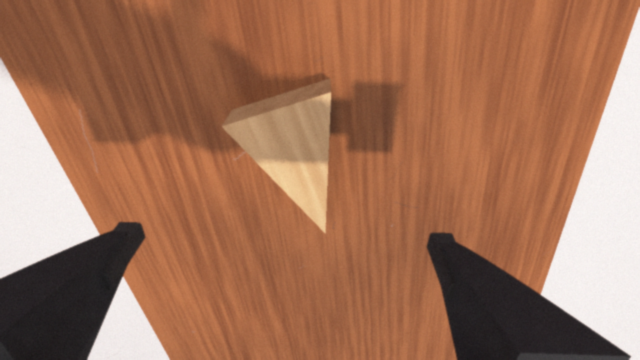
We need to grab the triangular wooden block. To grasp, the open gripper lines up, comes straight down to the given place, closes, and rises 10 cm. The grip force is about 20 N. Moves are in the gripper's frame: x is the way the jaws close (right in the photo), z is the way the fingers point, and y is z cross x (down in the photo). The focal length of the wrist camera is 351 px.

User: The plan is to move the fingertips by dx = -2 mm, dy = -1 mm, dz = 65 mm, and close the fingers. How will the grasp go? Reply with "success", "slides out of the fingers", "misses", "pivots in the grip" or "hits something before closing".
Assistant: success

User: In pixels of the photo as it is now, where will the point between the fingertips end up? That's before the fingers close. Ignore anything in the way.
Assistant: (294, 148)

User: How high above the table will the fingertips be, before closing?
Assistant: 8 mm

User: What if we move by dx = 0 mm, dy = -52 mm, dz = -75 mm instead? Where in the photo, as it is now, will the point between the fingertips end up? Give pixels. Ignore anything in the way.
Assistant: (199, 343)

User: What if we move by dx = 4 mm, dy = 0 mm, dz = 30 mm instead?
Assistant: (302, 188)
